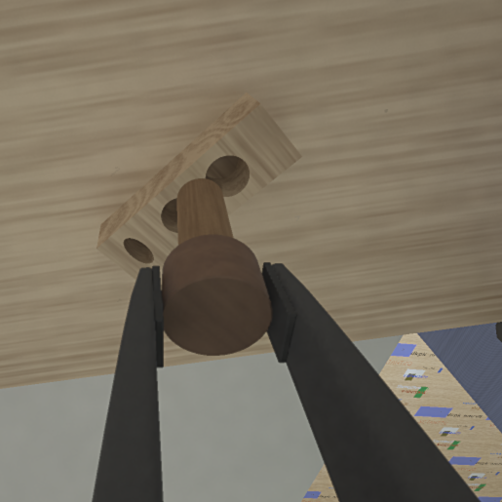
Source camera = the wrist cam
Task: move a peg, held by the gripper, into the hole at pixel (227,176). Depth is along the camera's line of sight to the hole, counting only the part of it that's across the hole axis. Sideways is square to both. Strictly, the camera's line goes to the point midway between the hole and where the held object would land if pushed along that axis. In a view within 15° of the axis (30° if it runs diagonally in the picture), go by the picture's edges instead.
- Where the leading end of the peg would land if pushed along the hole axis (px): x=195, y=184
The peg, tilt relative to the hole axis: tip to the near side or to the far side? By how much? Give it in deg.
1° to the near side
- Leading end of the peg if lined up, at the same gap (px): x=235, y=191
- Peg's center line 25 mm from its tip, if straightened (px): x=209, y=228
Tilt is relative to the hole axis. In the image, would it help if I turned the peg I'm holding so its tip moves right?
No
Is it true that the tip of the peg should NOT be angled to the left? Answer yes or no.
no
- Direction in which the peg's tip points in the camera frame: [0.02, -0.54, 0.84]
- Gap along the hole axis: 17 mm
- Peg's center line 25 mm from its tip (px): x=204, y=231
